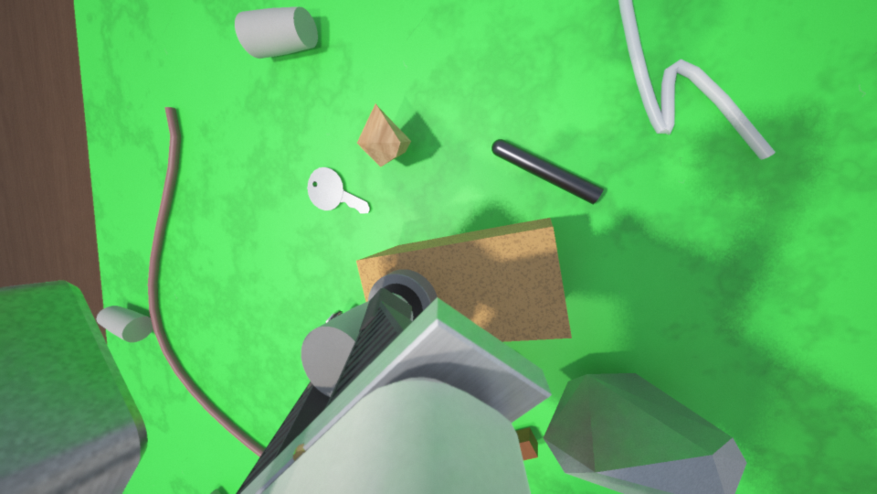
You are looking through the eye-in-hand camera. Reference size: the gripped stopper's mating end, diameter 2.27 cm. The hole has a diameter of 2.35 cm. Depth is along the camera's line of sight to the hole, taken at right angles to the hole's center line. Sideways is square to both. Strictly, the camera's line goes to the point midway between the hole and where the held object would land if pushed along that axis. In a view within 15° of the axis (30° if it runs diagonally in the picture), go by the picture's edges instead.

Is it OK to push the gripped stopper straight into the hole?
Yes. It's lined up and straight, so slide it straight in.
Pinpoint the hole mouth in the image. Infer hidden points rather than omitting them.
(398, 308)
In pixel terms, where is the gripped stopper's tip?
(392, 314)
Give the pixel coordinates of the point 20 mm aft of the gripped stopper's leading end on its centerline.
(367, 335)
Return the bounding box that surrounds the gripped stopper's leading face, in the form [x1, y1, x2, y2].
[372, 292, 413, 336]
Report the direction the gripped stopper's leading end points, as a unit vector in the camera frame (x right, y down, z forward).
[0.32, -0.17, 0.93]
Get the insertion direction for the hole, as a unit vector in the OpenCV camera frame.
[0.31, -0.17, 0.93]
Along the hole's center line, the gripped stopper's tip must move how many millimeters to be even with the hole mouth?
6.9 mm
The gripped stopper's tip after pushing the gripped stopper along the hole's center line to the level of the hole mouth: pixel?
(399, 309)
